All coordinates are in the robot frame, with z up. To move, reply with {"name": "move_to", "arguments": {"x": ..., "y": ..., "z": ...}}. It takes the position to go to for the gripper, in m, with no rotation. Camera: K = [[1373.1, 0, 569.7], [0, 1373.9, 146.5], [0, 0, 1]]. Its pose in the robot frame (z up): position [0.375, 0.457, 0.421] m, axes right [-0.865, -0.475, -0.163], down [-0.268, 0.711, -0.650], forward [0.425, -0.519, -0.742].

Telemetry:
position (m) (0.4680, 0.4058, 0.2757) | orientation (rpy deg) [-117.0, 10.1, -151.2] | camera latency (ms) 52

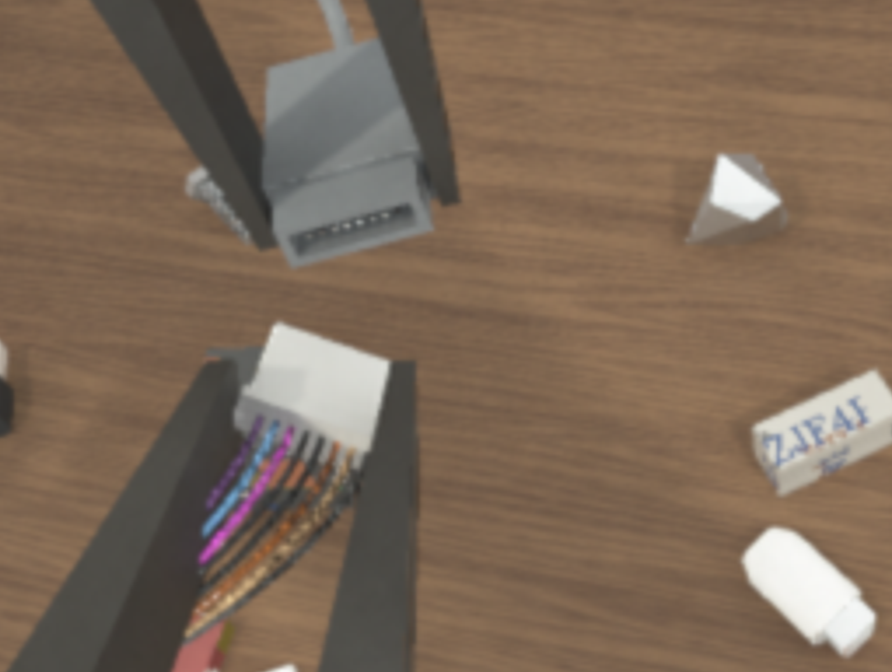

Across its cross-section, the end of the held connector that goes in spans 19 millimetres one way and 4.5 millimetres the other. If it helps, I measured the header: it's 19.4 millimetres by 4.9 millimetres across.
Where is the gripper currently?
(0.4680, 0.4058, 0.2757)
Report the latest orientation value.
[-117.0, 10.1, -151.2]
